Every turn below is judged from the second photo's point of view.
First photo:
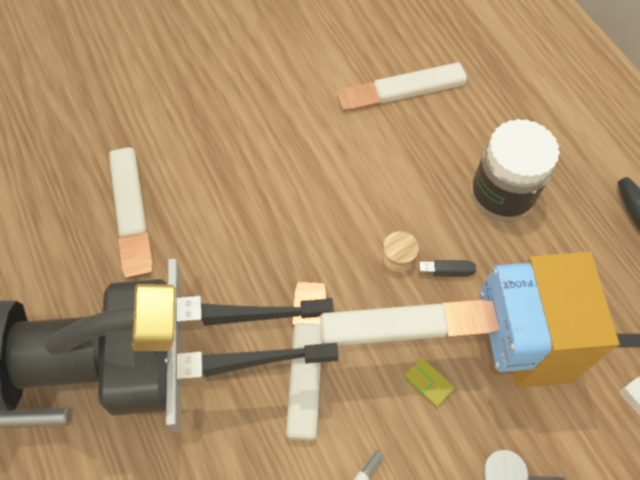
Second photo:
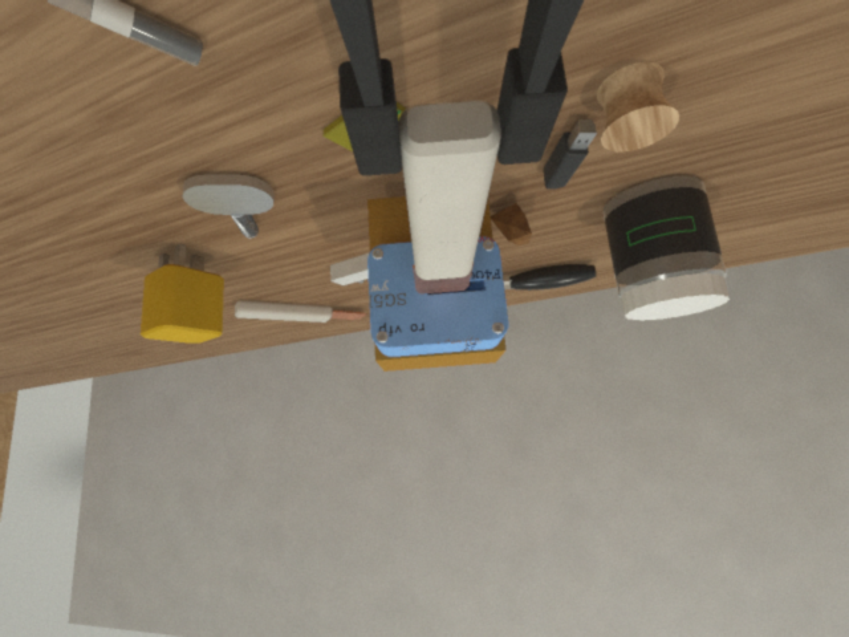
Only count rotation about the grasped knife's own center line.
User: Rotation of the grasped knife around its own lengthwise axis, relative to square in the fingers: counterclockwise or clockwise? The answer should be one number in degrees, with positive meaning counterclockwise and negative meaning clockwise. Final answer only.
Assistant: 0.0
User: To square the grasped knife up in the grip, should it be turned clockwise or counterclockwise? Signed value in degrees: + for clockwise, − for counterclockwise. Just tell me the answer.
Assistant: 0.0
